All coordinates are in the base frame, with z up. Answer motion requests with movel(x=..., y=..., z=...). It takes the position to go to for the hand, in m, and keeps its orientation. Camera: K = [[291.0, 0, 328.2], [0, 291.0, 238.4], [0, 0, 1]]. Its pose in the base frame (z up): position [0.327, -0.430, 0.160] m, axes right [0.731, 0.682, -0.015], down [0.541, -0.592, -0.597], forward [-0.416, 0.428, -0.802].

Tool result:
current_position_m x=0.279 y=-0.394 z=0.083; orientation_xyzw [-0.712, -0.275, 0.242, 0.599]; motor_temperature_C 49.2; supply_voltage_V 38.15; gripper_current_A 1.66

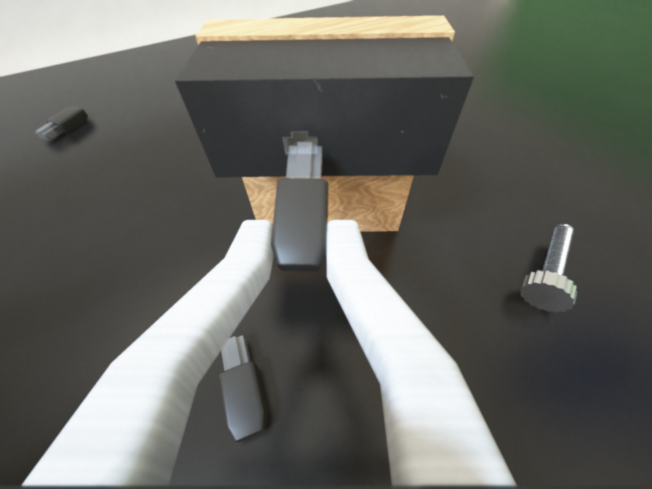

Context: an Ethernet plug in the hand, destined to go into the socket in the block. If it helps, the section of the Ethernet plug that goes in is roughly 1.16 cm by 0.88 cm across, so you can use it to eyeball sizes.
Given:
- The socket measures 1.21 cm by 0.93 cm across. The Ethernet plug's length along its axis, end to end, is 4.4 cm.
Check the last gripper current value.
1.66 A
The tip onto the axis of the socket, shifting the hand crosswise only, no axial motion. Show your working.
Now at x=0.279 y=-0.394 z=0.083
Move by x=-0.002 y=-0.001 z=0.000
x: 0.279 - 0.002 = 0.277
y: -0.394 - 0.001 = -0.395
z: 0.083 + 0.000 = 0.083
Final answer: movel(x=0.277, y=-0.395, z=0.083)
